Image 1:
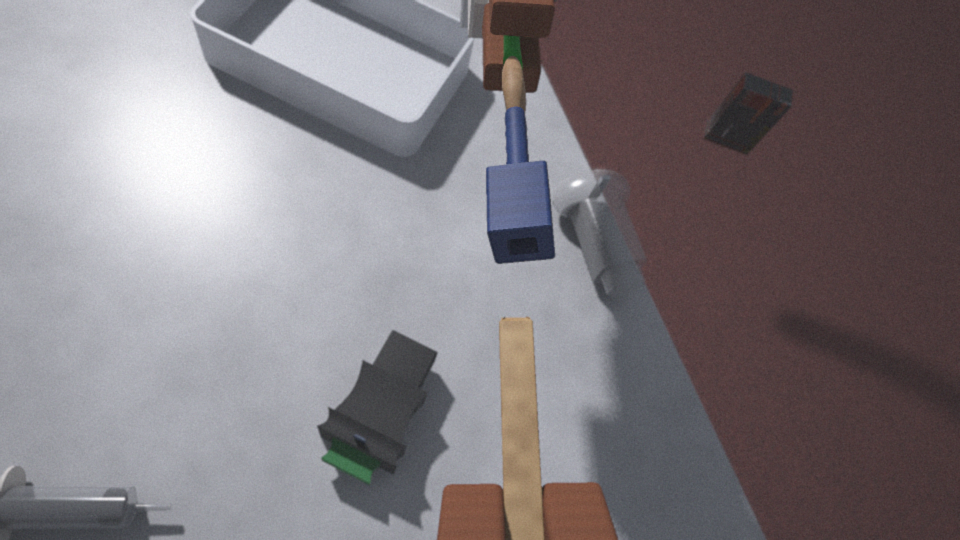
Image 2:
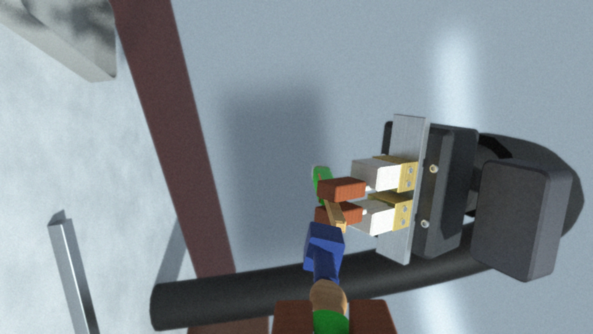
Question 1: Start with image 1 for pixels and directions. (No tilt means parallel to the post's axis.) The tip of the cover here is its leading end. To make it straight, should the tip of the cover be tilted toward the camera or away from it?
The tip should be tilted 3° away from the camera.

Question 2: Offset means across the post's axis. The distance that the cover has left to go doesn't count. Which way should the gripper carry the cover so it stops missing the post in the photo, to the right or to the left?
It should carry it to the left.

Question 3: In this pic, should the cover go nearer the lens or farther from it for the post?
Nearer

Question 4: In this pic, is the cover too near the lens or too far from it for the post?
Too far

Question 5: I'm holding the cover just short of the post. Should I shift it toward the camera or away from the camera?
I should shift it toward the camera.
